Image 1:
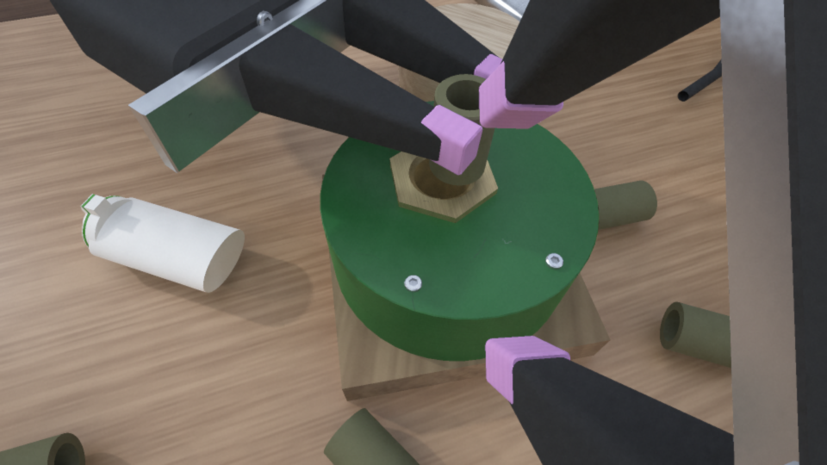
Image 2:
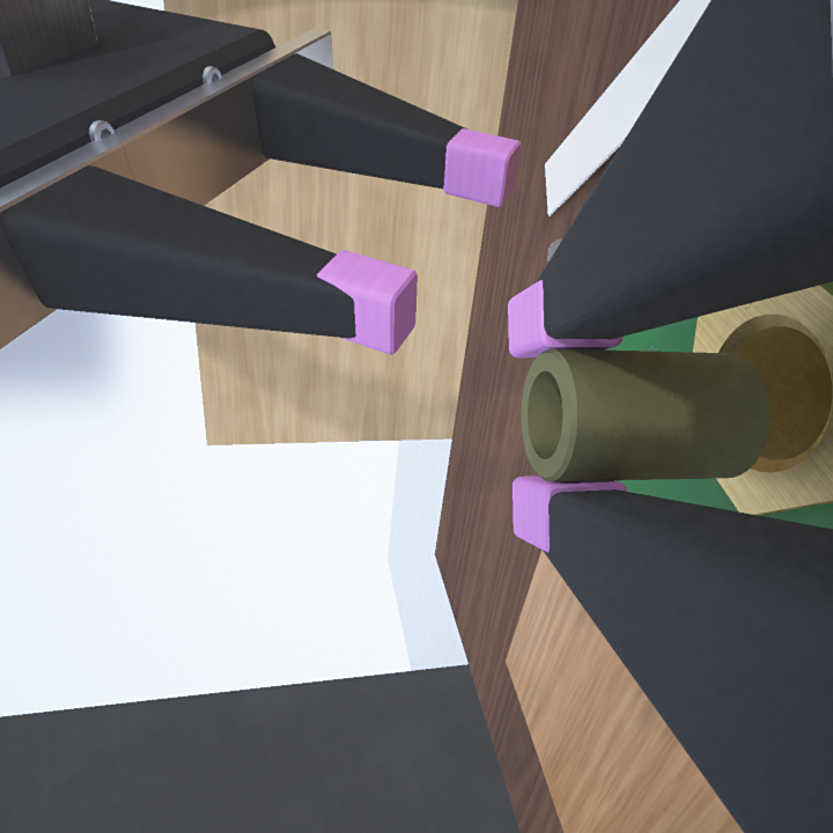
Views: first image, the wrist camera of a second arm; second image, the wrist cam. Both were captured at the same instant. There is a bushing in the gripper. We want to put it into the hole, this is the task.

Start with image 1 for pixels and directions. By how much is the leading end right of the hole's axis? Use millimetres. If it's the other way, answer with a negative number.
4.4
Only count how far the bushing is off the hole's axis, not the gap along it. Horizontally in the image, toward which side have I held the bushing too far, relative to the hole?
The right.
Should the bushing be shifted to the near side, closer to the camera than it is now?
Yes
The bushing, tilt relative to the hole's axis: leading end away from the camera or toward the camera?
Away
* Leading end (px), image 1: x=457, y=163
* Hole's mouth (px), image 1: x=442, y=173
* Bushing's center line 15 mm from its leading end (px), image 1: x=462, y=130
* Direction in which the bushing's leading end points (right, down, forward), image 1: [-0.03, 0.54, 0.84]
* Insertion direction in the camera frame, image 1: [-0.02, 0.56, 0.83]
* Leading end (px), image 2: x=722, y=415
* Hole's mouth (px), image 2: x=763, y=393
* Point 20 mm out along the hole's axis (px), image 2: x=642, y=395
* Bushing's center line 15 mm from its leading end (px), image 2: x=632, y=415
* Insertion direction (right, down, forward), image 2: [0.98, -0.02, 0.22]
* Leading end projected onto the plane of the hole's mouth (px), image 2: x=746, y=415
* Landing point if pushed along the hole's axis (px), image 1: x=455, y=171
